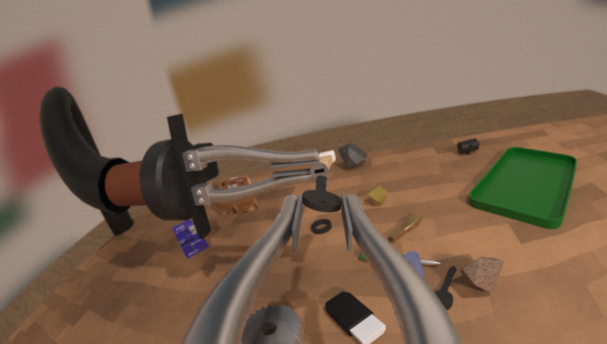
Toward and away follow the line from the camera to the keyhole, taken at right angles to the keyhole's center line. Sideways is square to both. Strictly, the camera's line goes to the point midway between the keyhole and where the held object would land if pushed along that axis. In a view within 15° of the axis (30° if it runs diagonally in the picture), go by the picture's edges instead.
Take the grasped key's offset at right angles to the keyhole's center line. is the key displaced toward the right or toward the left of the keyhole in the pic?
toward the right
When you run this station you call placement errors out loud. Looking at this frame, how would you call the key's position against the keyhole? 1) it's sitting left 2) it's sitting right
2
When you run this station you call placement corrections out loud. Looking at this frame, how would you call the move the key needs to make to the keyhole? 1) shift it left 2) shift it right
1
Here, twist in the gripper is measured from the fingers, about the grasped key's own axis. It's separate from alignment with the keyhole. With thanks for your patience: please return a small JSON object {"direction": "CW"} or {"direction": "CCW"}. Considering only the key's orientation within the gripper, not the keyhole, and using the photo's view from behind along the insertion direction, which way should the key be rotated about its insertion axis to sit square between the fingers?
{"direction": "CCW"}
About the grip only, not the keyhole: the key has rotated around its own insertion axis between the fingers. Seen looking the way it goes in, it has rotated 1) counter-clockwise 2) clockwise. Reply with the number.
2
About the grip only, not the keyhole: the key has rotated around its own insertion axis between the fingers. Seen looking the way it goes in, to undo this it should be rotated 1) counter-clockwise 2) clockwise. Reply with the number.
1
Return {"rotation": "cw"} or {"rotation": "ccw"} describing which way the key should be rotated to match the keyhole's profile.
{"rotation": "ccw"}
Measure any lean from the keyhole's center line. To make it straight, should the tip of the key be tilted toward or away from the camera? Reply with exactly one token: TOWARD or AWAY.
TOWARD
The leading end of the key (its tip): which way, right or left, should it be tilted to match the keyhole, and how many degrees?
Right, 8°
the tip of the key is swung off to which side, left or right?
left
